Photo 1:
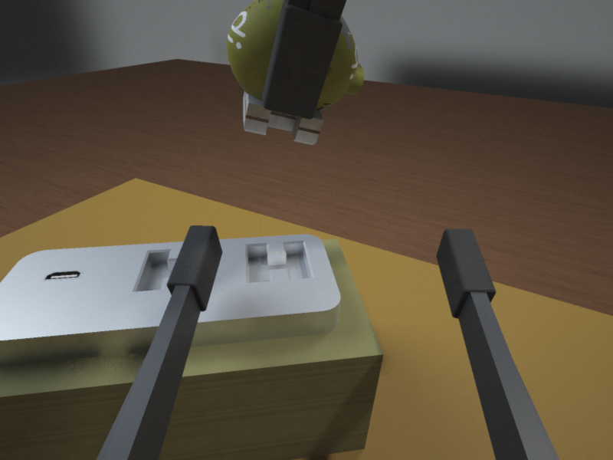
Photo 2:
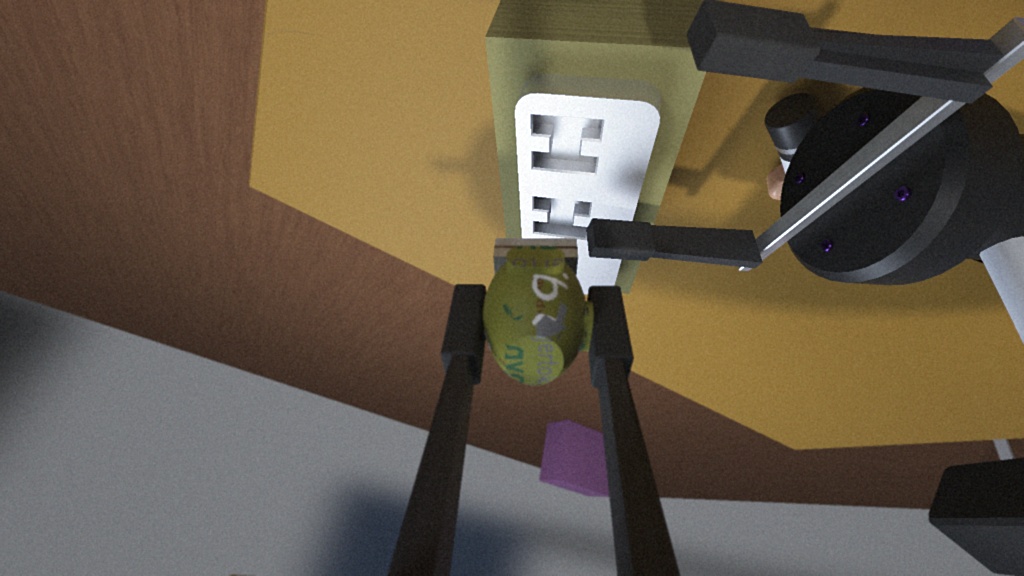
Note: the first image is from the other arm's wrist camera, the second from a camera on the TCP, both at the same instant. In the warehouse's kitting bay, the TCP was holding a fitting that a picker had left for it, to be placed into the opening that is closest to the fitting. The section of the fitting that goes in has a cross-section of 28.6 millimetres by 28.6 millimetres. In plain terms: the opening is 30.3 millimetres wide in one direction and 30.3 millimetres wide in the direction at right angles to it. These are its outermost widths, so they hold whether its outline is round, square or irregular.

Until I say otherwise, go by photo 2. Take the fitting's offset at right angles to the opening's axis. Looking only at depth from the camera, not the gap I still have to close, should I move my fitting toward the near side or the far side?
Toward the far side.
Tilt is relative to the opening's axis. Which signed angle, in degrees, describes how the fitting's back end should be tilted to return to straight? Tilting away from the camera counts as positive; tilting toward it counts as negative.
+15.1°
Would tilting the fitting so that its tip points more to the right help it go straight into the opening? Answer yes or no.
yes
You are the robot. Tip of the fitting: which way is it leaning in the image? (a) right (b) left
b
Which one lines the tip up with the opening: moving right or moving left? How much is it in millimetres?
Right, 1.9 mm
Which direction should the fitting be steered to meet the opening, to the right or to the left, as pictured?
It should be steered to the right.
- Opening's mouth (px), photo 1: [277, 259]
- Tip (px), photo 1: [277, 122]
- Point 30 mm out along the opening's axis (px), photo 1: [276, 208]
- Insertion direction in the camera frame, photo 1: [-0.02, 0.85, 0.53]
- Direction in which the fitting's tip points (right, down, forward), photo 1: [-0.29, 0.74, 0.60]
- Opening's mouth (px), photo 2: [565, 146]
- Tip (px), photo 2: [535, 266]
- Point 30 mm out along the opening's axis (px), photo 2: [555, 193]
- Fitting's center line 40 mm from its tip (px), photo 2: [534, 351]
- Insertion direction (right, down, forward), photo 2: [0.20, -0.84, 0.51]
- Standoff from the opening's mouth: 69.2 mm
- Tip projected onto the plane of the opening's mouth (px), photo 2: [561, 144]
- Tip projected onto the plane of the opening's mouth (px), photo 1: [279, 257]
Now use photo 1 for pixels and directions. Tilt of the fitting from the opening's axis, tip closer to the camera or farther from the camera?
Farther
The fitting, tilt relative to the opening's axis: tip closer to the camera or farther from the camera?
Farther
